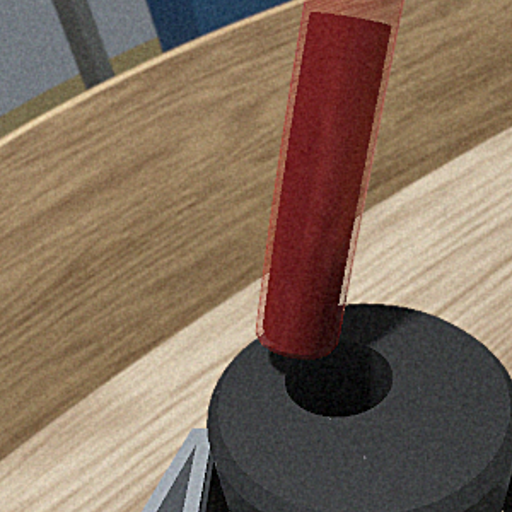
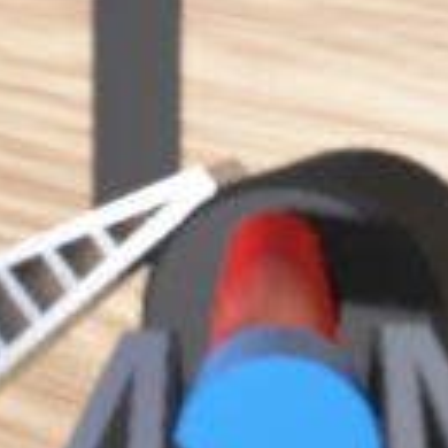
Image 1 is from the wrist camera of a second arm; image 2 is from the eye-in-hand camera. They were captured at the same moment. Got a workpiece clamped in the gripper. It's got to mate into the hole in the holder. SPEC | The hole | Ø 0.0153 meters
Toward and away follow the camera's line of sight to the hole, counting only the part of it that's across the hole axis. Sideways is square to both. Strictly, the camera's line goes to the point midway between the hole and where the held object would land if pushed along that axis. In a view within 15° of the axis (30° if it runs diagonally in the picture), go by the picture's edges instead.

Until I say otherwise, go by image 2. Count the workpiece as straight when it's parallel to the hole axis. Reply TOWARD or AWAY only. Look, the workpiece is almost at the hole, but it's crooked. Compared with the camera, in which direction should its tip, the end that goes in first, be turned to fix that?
TOWARD
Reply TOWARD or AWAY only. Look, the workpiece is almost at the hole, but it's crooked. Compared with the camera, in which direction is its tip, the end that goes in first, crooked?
AWAY
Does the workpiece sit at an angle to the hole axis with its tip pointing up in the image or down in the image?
up
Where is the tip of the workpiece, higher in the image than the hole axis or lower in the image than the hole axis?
higher
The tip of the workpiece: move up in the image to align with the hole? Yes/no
no
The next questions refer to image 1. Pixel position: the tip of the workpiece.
(296, 341)
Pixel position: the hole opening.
(338, 377)
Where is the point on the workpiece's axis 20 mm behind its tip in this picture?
(317, 205)
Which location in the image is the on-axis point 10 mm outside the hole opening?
(335, 322)
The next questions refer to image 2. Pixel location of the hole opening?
(286, 305)
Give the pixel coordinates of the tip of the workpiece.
(273, 255)
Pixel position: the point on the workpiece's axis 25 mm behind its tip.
(273, 294)
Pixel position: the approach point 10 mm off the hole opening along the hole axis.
(260, 321)
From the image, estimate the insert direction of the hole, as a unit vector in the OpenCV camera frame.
[0.35, -0.21, 0.91]
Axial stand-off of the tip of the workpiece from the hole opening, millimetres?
3.3 mm
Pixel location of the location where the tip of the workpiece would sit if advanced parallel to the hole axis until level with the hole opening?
(281, 250)
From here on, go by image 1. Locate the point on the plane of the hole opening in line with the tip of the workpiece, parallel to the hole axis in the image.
(298, 358)
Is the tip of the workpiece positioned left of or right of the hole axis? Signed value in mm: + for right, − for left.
-5.6
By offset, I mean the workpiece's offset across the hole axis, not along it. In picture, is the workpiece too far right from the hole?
No
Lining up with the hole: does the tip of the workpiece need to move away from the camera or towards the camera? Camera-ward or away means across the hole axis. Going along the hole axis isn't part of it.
towards
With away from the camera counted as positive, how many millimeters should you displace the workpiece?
-4.7 mm
